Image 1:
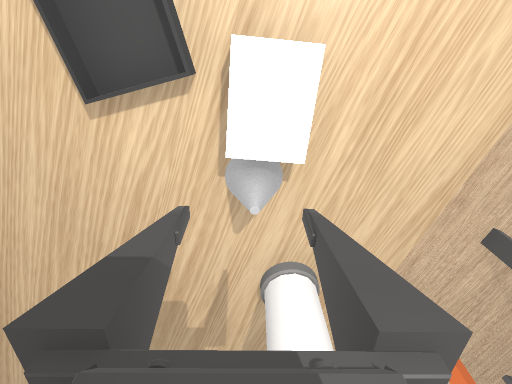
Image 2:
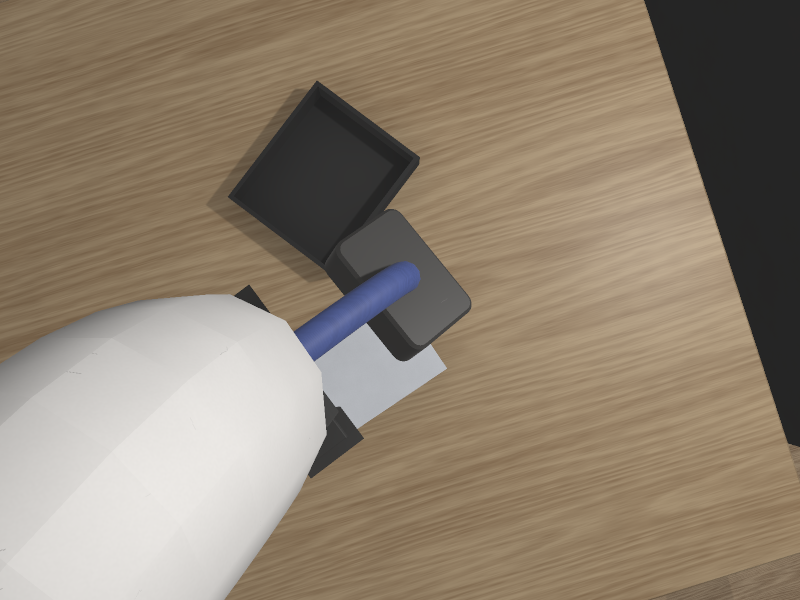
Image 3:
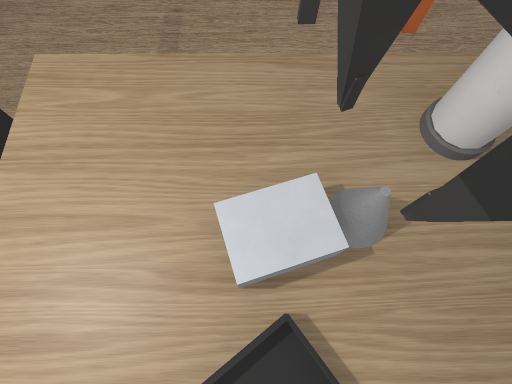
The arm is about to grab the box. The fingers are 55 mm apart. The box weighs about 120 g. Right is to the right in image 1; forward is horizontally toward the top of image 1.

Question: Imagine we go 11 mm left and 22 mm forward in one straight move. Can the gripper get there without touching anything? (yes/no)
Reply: yes
